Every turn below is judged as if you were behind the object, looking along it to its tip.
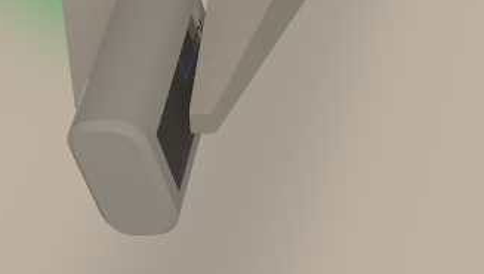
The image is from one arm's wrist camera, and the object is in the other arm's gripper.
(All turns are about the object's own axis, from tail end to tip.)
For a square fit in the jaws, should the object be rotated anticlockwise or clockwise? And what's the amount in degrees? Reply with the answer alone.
Anticlockwise, 12°
